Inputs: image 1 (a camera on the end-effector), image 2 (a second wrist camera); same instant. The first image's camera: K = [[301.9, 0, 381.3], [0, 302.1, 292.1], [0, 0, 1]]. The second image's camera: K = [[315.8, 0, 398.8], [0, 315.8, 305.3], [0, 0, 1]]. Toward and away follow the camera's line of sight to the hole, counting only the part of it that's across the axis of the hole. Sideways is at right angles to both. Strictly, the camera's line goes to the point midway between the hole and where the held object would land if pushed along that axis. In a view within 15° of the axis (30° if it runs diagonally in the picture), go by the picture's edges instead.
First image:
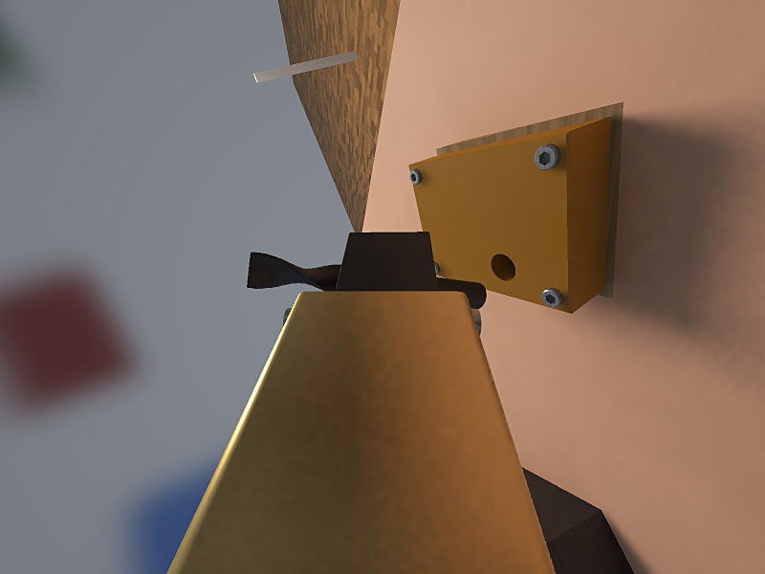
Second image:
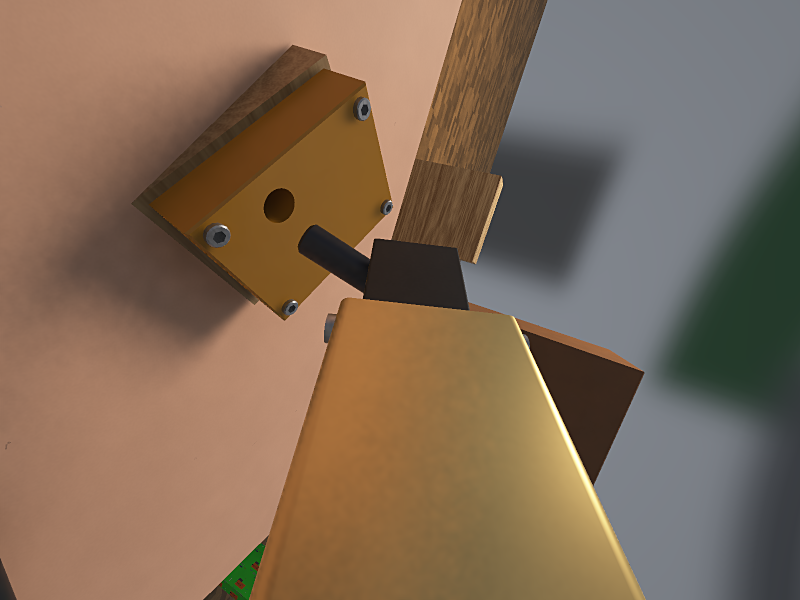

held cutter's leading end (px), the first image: (479, 296)
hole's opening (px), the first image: (502, 267)
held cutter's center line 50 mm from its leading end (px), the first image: (343, 280)
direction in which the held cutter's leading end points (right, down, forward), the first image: [0.92, 0.10, 0.39]
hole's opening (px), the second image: (279, 206)
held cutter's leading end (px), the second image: (305, 236)
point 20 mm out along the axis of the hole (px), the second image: (322, 232)
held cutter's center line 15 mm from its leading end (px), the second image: (350, 265)
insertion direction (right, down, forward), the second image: [-0.77, -0.50, 0.38]
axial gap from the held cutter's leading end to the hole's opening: 19 mm
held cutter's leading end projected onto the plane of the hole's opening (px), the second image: (264, 211)
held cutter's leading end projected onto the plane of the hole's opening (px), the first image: (514, 275)
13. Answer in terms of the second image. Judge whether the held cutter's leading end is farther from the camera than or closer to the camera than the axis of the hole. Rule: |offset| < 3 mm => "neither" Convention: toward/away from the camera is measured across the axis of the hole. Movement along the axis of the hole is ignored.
closer
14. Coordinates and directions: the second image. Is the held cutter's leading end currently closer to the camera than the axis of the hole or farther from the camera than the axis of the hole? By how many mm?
closer, 4 mm
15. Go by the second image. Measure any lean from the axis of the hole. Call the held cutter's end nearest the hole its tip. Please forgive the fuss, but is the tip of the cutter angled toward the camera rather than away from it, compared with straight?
Yes
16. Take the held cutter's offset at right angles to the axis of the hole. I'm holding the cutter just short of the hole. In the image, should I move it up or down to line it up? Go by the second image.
up
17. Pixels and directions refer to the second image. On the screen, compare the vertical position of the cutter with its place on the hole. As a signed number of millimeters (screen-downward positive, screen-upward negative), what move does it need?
-4 mm
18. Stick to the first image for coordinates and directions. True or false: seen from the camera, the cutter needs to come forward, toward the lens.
False
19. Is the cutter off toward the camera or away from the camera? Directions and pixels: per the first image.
toward the camera
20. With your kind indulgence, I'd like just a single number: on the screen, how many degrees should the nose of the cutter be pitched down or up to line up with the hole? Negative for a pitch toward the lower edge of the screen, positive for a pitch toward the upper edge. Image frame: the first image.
+29°
